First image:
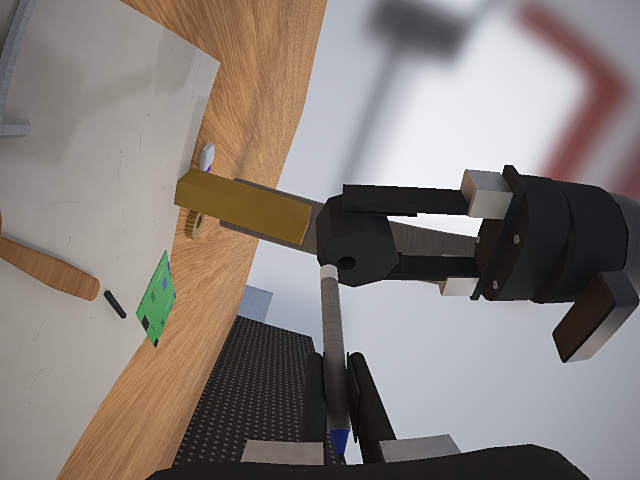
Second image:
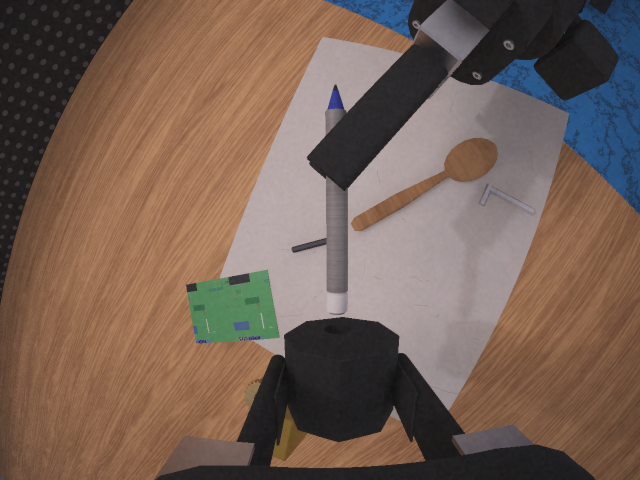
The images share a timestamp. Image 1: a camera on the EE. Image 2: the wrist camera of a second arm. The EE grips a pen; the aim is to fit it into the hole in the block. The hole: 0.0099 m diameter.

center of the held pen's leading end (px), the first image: [328, 268]
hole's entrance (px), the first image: [346, 263]
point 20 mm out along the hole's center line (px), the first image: [350, 295]
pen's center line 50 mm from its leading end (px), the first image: [334, 361]
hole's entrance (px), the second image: [337, 329]
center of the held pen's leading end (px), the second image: [337, 312]
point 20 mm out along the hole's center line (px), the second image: [337, 277]
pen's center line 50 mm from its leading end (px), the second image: [336, 184]
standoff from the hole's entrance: 3.5 mm
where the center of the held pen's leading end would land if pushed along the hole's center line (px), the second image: [337, 320]
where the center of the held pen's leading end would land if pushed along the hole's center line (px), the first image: [327, 263]
